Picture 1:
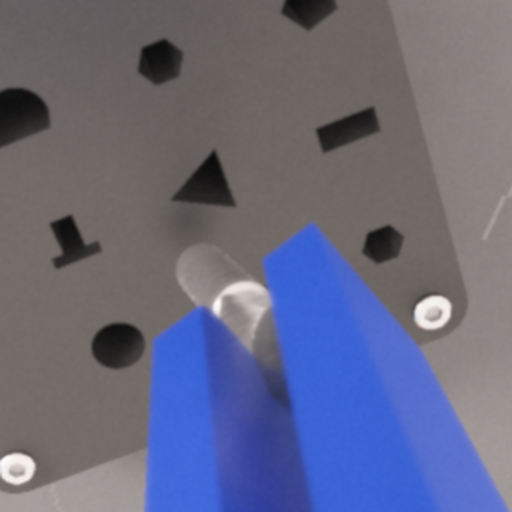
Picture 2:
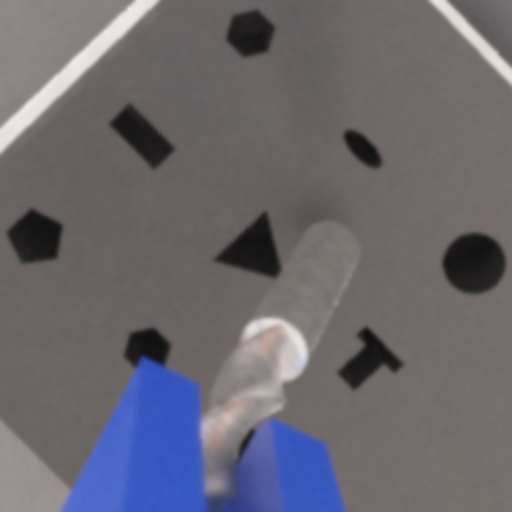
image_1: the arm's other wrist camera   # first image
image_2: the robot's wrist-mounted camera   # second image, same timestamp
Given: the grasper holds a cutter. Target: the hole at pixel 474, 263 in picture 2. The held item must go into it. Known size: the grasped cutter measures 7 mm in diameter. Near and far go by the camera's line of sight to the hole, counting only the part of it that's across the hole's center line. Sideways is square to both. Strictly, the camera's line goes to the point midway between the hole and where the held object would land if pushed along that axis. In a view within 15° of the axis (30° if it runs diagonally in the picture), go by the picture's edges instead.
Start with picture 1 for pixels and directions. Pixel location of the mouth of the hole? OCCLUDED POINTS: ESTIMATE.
x=118, y=346

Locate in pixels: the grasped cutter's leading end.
x=201, y=268

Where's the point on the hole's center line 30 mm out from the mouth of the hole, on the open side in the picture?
x=143, y=472

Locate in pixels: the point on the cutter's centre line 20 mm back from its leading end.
x=230, y=298

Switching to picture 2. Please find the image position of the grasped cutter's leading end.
x=331, y=247

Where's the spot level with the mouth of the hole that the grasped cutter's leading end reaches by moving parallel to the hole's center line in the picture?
x=327, y=233

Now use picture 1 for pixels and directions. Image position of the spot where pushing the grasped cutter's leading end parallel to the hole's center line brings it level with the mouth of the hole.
x=194, y=247

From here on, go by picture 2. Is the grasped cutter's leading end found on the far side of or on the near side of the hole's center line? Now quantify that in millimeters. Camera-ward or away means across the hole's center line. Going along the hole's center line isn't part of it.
near side, 11 mm

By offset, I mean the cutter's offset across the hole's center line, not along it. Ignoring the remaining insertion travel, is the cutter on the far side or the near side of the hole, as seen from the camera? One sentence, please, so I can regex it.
It is on the near side.

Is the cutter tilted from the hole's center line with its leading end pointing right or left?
right

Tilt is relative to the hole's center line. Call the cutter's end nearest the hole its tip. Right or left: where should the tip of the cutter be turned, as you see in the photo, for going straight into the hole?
left

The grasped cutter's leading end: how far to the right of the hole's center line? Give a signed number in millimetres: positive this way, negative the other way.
-15

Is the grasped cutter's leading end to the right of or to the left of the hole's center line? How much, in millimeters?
left, 15 mm
